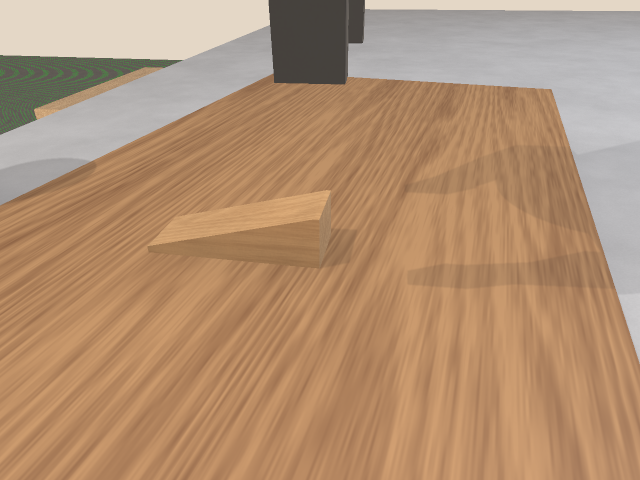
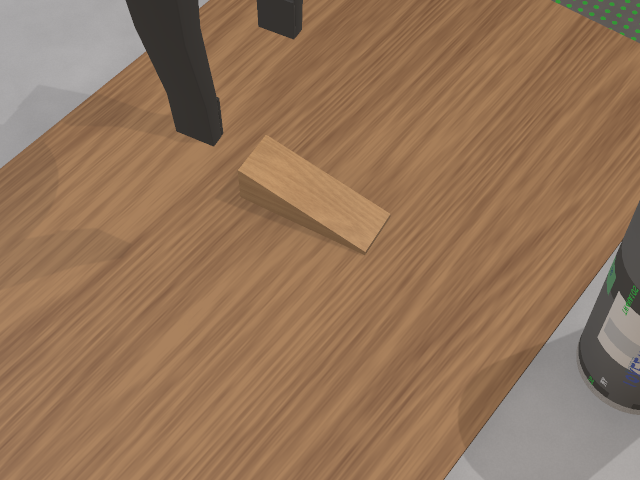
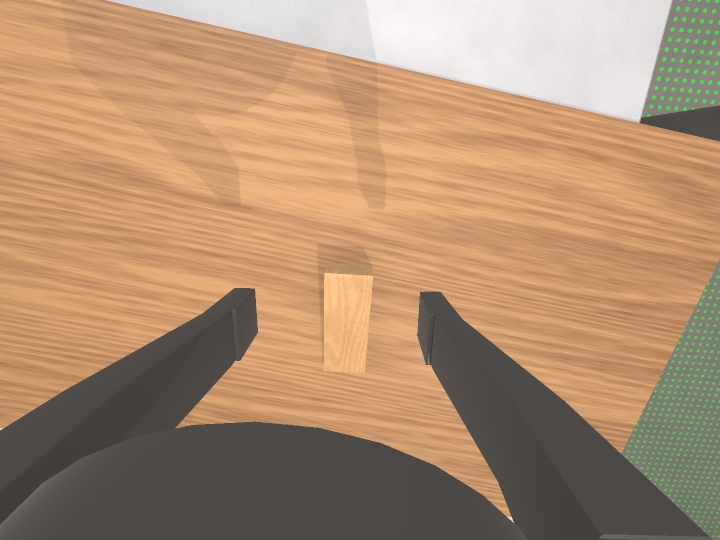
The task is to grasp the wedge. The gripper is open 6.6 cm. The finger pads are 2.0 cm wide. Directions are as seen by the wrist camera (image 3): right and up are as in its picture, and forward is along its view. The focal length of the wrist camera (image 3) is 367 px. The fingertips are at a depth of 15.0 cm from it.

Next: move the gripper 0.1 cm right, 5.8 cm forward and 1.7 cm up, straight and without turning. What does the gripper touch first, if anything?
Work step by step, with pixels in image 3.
Path of the gripper's tip: [337, 312] to [345, 270]
Height above the table: 7.7 cm to 1.7 cm
Nothing is in the way.
Answer: Nothing
